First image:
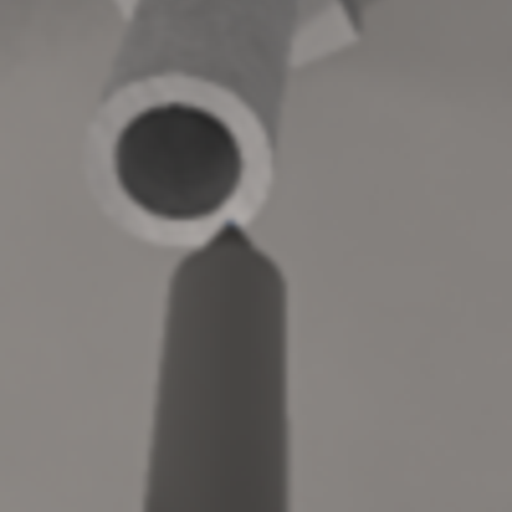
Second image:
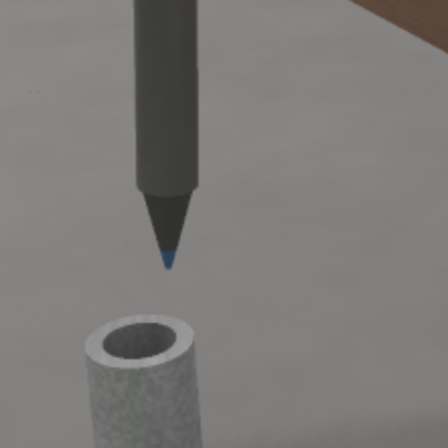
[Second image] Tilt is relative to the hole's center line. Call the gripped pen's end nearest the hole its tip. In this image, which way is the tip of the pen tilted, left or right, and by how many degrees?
Left, 3 degrees

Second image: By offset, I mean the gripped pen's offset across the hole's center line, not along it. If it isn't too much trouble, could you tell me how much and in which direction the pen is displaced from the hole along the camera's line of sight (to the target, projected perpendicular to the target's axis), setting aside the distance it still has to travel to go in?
2.9 mm toward the camera

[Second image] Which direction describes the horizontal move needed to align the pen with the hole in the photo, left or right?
Left

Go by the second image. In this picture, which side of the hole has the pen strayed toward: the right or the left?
It has strayed toward the right.
